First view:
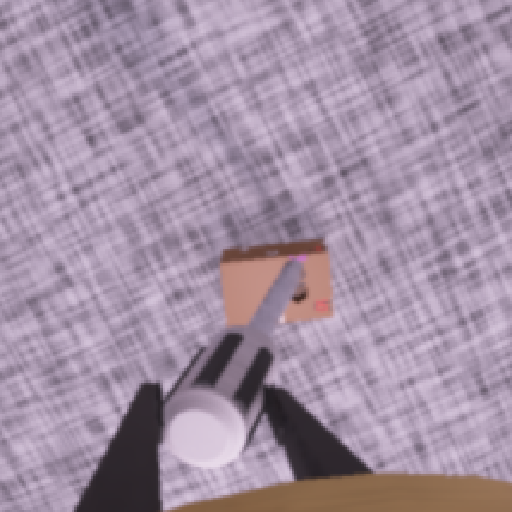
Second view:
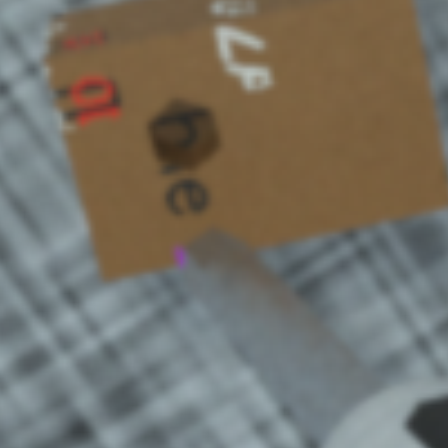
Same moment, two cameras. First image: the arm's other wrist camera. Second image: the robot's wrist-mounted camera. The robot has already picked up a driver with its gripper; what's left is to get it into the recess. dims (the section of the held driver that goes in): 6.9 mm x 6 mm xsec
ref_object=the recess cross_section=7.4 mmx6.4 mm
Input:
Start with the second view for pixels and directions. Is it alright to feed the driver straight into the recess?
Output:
Not yet. Tilt the driver's tail end 11° left and 4° away from the camera, pivoting on its tip. Roll it 10° counterclockwise, as seen from its tail end. Move the driver 2.1 mm left and 10.3 mm toward the camera. Then push it straight in.
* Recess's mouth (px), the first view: (297, 293)
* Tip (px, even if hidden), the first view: (294, 268)
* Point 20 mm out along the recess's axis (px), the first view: (299, 312)
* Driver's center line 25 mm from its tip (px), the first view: (279, 294)
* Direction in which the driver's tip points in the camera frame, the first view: [0.30, -0.12, 0.95]
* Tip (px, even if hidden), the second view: (214, 261)
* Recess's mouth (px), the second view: (184, 135)
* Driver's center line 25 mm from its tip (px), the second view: (274, 328)
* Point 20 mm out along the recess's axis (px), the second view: (187, 194)
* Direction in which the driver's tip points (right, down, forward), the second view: [-0.33, -0.36, 0.88]
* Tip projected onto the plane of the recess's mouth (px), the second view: (212, 238)
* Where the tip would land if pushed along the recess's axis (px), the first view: (293, 262)

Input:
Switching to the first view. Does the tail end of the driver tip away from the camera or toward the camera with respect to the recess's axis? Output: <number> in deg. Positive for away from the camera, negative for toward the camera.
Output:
1
